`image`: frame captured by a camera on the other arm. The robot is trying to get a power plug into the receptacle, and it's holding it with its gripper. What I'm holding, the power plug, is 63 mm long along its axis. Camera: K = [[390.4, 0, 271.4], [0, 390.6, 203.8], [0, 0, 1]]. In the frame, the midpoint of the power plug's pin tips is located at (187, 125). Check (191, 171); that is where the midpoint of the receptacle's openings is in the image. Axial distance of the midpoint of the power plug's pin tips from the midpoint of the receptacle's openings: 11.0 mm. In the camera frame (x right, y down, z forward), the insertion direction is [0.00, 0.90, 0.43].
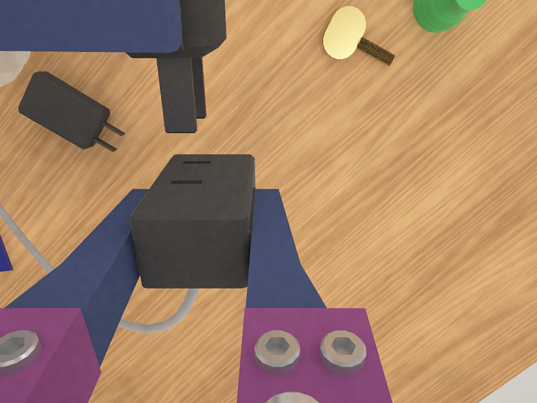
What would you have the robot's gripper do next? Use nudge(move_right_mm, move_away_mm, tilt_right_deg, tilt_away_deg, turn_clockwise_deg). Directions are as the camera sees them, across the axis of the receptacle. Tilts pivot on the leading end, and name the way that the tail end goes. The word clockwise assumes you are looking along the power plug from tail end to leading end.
nudge(0.0, 0.0, 0, 0, 0)
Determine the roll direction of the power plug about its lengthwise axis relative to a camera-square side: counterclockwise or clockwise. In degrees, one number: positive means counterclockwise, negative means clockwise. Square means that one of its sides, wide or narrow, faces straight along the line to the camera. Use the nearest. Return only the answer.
-12.3
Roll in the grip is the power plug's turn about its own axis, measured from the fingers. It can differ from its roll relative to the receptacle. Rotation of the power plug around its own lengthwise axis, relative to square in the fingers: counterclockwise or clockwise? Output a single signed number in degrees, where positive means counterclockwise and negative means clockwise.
0.0
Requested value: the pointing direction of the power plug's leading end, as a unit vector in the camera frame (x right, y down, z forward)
[0.00, 0.90, 0.43]
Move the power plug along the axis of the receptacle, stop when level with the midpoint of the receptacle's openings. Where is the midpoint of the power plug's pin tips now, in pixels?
(192, 171)
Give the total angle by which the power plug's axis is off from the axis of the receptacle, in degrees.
0.0 degrees
